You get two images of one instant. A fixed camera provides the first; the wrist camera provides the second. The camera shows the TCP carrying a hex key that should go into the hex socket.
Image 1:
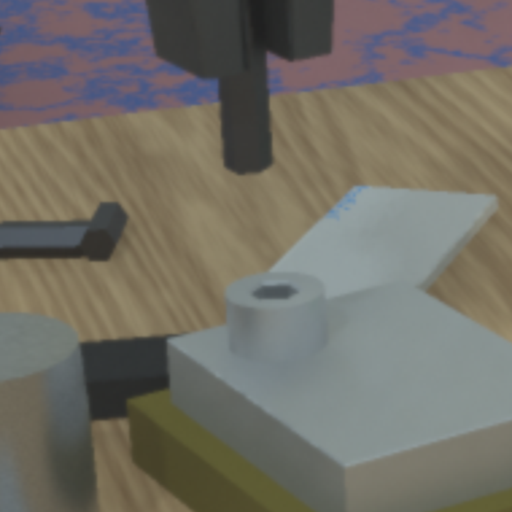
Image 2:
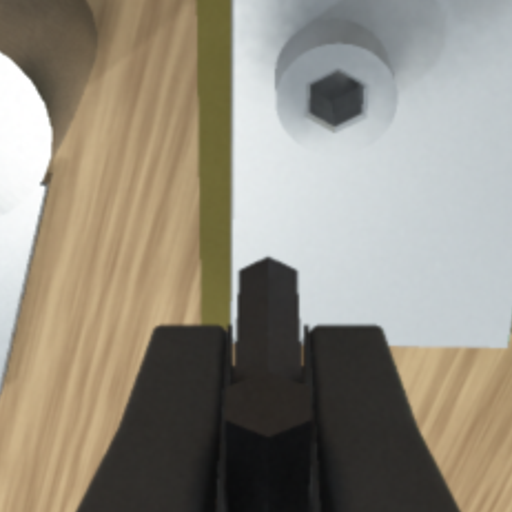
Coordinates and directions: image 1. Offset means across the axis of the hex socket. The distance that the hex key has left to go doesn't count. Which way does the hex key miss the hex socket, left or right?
left
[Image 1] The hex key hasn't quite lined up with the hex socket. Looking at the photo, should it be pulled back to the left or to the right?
It should be pulled back to the right.
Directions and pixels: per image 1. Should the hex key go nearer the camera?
No
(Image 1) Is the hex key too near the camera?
Yes
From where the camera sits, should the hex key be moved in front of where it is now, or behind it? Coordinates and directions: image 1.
behind
